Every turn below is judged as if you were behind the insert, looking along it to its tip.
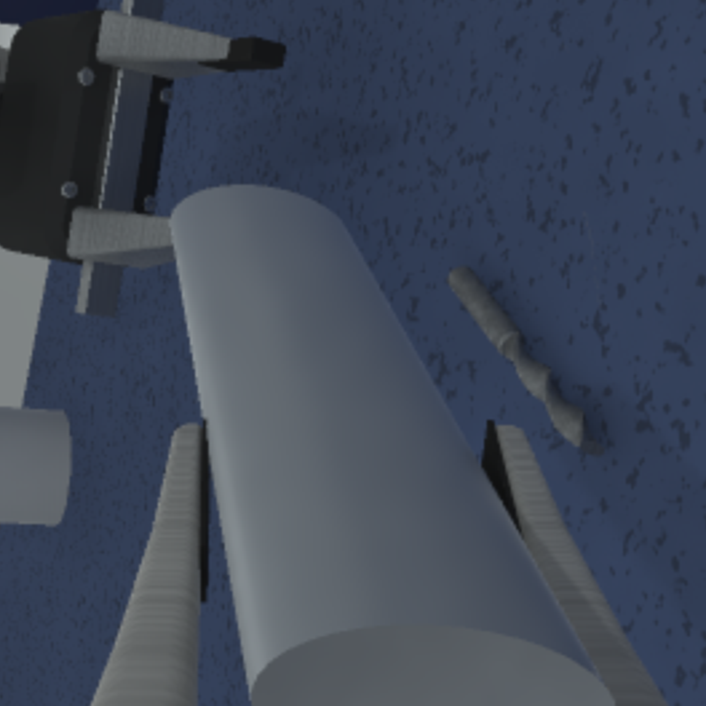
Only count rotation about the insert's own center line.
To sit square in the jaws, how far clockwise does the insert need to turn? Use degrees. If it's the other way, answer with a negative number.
-11
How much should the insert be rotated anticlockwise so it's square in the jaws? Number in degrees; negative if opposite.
11
